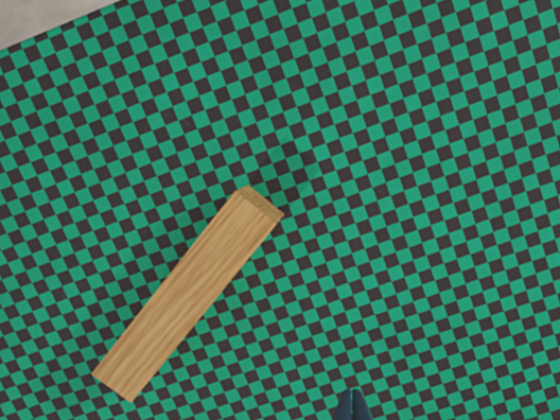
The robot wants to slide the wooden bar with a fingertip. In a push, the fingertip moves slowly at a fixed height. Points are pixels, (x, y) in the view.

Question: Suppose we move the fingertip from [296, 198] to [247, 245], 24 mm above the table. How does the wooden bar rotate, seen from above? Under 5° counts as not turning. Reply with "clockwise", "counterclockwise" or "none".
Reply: none
